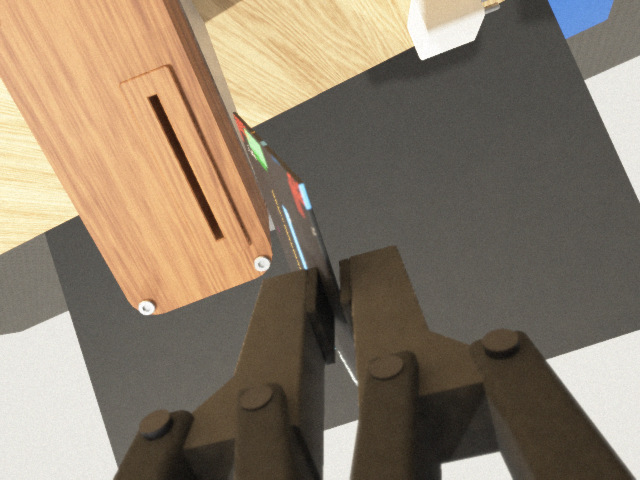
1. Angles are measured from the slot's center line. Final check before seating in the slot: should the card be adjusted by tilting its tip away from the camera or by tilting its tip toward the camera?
It should be adjusted by tilting its tip 5° toward the camera.
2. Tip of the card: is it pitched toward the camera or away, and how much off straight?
Away, 5°
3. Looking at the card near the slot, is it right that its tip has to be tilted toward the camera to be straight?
Yes
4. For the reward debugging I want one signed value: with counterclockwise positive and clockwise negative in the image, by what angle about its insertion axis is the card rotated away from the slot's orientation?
-3°
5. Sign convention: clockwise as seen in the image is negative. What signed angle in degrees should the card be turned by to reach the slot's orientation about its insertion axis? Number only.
3
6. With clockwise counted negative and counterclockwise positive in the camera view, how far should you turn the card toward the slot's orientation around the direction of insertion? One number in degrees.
+3°
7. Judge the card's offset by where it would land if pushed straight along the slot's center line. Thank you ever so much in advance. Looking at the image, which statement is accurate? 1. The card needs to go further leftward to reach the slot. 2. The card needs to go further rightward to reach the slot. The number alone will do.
1
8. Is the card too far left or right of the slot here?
right
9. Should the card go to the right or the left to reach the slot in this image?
The left
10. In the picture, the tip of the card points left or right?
left
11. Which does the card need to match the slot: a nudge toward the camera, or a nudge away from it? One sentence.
It needs a nudge away from the camera.
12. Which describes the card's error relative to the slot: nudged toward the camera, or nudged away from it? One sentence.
It's nudged toward the camera.
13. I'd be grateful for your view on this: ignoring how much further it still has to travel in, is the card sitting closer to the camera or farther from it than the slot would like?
closer
